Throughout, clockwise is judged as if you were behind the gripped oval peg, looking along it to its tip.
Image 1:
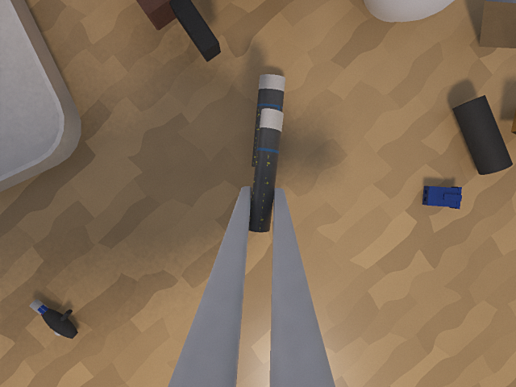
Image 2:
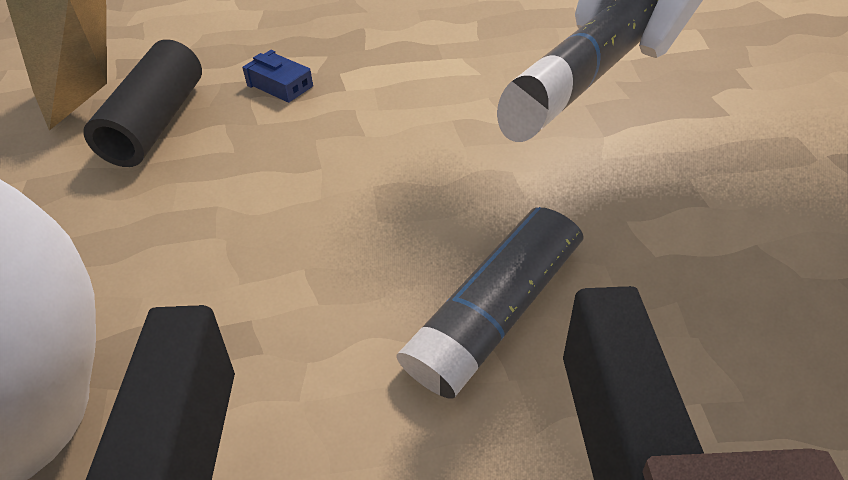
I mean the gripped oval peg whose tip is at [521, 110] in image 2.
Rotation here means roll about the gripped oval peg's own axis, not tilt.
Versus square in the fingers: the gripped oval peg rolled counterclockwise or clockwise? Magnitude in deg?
18.0° counterclockwise
